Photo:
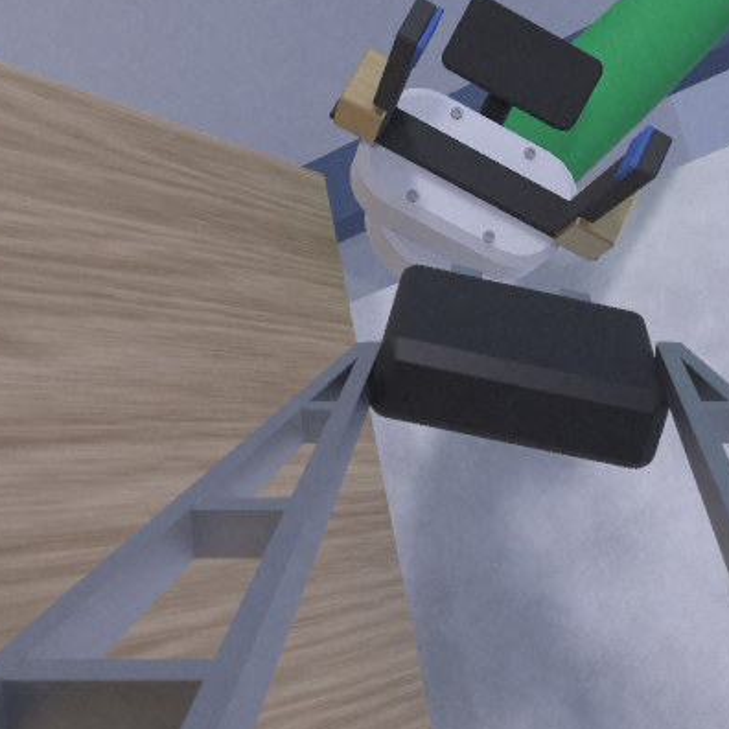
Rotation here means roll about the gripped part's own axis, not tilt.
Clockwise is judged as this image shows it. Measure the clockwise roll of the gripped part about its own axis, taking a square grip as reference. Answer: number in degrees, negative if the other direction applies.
13
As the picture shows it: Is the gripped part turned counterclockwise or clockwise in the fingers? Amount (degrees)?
Clockwise, 13°
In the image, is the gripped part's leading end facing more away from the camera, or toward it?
Away
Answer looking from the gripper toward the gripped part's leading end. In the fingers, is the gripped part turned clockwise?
Yes
